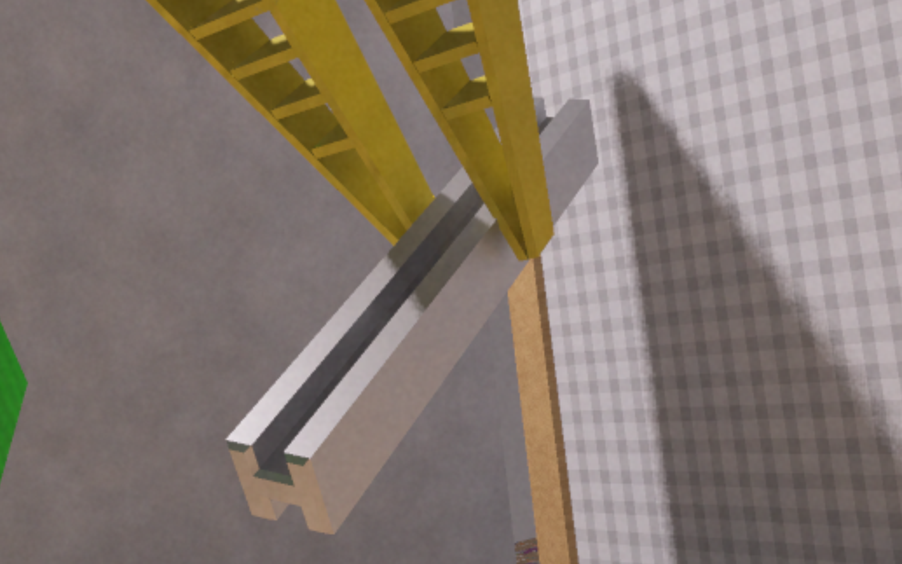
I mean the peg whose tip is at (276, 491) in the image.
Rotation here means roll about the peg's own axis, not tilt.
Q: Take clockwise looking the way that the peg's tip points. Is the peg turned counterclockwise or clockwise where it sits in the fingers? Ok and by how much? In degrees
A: Counterclockwise, 19°
